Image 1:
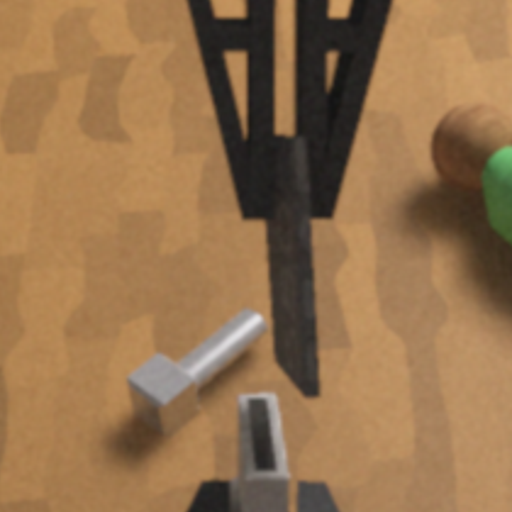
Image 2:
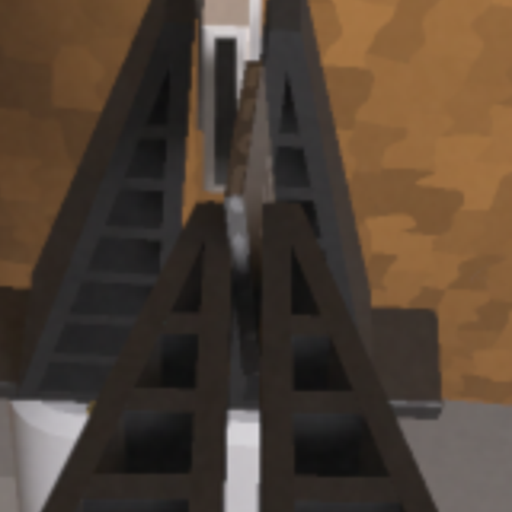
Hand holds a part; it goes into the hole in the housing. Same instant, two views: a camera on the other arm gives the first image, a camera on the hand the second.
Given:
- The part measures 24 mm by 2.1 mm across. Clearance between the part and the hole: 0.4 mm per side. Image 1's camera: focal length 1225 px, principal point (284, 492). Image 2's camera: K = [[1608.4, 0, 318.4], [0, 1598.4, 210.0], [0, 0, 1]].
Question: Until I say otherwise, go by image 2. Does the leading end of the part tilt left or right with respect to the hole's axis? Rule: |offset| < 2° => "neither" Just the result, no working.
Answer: Right

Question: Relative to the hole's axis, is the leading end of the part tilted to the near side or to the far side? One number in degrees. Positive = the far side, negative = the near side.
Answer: 9.4

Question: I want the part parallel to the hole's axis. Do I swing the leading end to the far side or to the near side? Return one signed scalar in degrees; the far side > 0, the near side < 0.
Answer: -9.4

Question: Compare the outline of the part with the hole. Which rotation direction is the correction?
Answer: Clockwise

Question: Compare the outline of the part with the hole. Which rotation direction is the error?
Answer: Counterclockwise

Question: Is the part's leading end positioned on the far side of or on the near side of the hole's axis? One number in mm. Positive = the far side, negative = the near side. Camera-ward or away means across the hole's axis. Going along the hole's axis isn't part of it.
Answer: -1.3

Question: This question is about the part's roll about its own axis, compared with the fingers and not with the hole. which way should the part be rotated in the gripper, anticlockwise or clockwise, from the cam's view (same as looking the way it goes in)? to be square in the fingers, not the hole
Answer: clockwise

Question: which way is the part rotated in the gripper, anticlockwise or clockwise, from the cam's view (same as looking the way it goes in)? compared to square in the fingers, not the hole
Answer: anticlockwise
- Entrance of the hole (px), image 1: (261, 431)
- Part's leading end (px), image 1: (295, 379)
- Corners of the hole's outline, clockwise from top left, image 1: (247, 397), (266, 396), (277, 471), (255, 471)
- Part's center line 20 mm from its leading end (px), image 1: (286, 230)
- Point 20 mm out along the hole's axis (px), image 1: (261, 292)
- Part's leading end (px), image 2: (261, 143)
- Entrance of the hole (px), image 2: (225, 114)
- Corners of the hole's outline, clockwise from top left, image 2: (214, 36), (237, 37), (235, 186), (213, 185)
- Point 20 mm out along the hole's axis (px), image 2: (220, 217)
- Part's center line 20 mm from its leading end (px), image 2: (250, 230)
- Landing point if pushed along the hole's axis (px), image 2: (262, 108)
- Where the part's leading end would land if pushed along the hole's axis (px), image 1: (295, 427)
